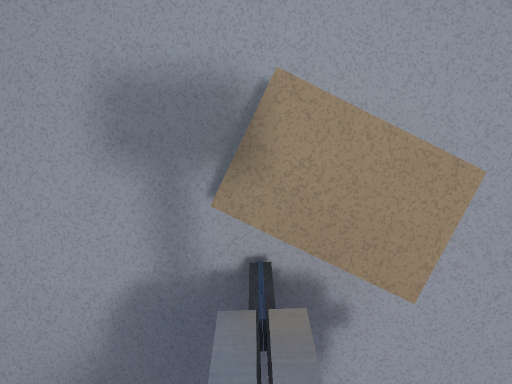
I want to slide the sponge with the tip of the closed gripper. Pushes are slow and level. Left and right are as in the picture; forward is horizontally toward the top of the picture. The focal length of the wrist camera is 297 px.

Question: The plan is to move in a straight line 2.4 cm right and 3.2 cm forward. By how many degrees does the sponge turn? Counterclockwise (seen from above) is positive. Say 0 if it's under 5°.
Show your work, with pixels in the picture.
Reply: The push goes from [260, 275] to [312, 209].
In the picture, it goes mostly up.
The center of mass is at [338, 187]. Projected to the push's height, it's at [333, 185].
The push's line passes through the center of mass.
Pushing up, through the center of mass, slides it with almost no turn.
Answer: 0

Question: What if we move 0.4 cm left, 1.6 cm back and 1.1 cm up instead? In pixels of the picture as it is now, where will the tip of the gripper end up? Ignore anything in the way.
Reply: [251, 319]
